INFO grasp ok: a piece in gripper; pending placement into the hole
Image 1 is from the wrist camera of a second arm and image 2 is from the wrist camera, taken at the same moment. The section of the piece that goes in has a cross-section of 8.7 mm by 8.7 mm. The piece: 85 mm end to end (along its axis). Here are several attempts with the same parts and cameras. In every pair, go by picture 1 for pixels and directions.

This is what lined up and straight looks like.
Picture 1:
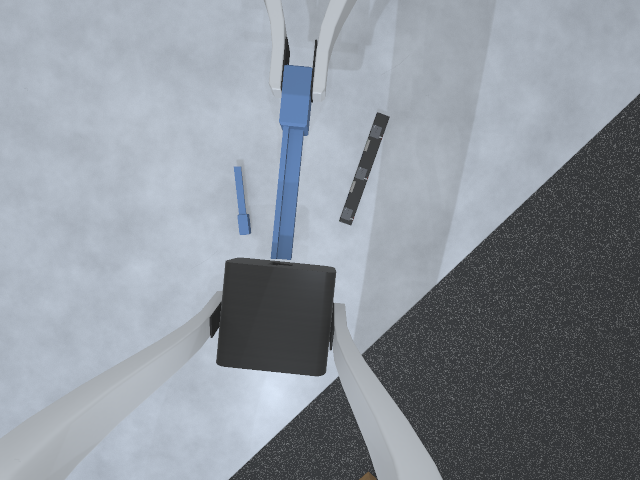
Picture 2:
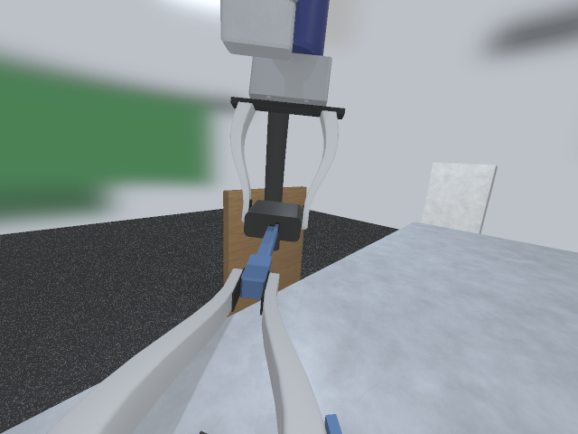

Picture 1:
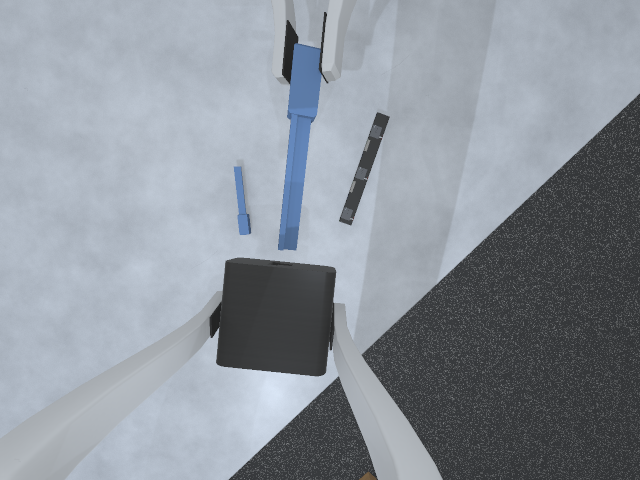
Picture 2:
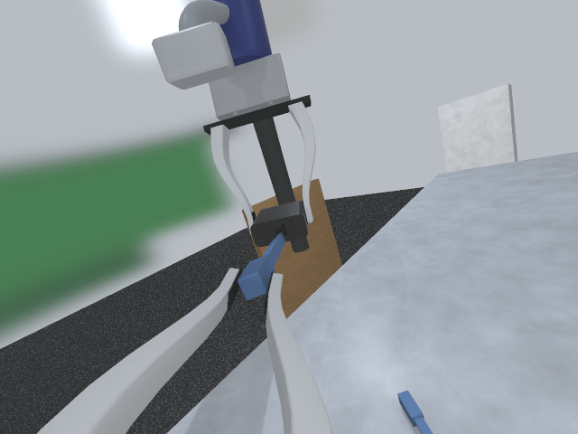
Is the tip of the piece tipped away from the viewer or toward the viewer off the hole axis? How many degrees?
9° away
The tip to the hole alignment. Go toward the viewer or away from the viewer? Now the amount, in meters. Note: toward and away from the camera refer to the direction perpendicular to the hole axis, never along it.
0.004 m toward
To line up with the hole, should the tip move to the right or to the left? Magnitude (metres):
0.002 m left
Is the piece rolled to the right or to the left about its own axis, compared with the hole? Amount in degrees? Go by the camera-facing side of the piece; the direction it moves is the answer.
10° right

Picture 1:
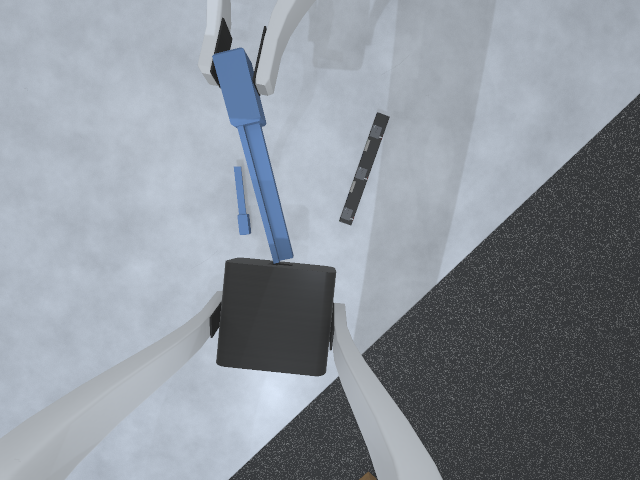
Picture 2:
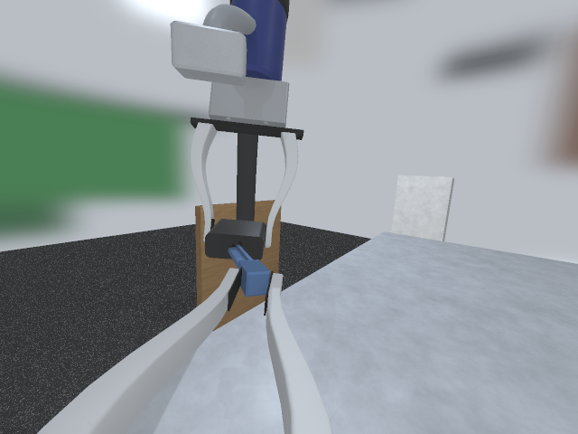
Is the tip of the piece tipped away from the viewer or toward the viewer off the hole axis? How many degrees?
9° away
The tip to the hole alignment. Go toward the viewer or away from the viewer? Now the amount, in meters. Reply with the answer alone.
0.001 m toward
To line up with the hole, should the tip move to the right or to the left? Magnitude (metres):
0.001 m left
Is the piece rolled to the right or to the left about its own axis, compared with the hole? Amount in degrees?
0°
